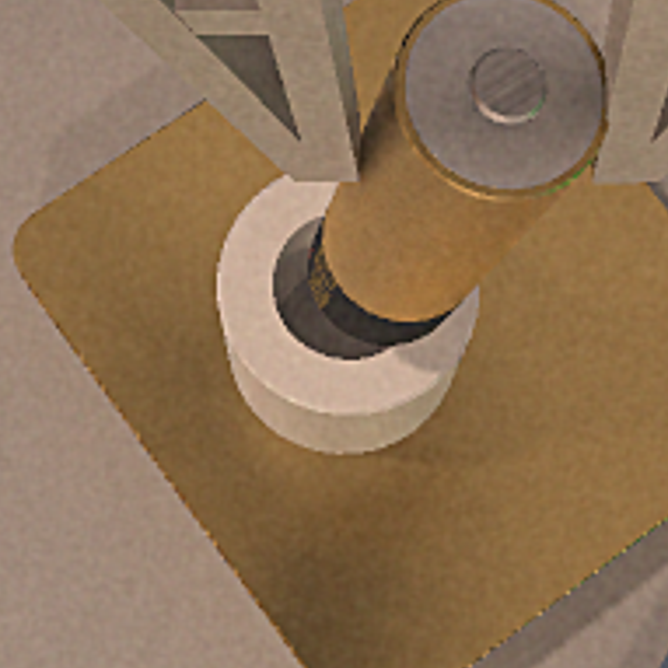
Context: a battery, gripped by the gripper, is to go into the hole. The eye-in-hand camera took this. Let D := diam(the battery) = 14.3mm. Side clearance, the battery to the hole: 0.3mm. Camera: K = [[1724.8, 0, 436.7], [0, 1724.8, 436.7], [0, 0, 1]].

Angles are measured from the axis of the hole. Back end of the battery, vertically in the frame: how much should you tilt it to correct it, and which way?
2°, up
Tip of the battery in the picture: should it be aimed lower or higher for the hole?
lower
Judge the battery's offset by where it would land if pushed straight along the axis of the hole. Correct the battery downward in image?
No
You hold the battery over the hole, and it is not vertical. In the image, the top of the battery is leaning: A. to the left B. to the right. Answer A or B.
B
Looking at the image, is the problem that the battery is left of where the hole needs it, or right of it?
It's right of it.
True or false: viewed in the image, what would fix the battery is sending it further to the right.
False
